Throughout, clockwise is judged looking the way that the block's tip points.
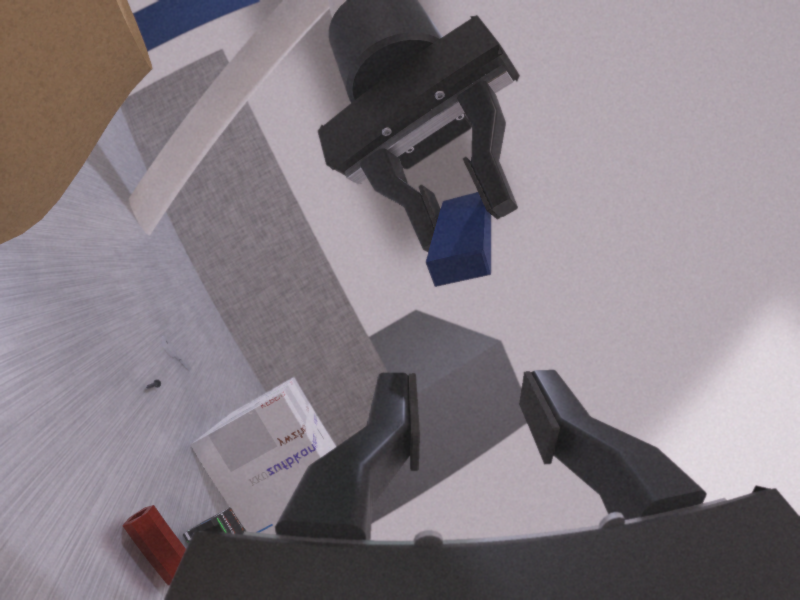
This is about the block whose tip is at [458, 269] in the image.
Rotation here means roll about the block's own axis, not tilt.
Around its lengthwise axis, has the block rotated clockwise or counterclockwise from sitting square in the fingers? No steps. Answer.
Counterclockwise
